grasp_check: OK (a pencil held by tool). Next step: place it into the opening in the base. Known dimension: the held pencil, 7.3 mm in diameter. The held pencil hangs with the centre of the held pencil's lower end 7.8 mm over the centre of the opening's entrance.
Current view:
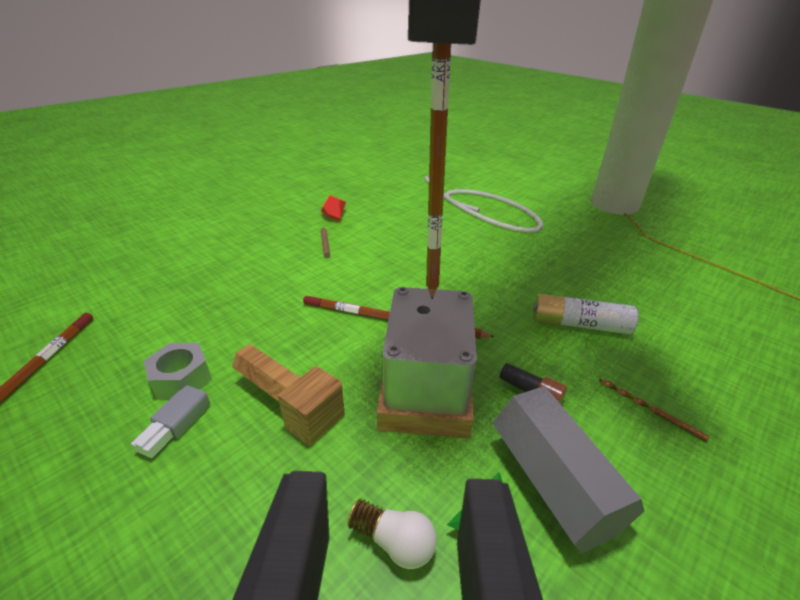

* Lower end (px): [432, 299]
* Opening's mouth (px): [423, 309]
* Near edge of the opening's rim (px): [423, 314]
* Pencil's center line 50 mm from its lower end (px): [435, 220]
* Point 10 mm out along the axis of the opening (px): [424, 295]
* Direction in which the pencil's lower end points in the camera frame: [0.00, 0.77, 0.64]
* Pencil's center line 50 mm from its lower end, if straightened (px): [438, 218]
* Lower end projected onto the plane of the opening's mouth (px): [431, 309]
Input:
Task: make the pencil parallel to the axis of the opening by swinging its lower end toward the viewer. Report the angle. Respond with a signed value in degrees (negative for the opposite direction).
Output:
+2
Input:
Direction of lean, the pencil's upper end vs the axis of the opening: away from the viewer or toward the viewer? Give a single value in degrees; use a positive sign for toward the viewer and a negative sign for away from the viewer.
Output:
+2
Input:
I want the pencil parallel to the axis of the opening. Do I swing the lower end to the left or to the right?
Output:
Left
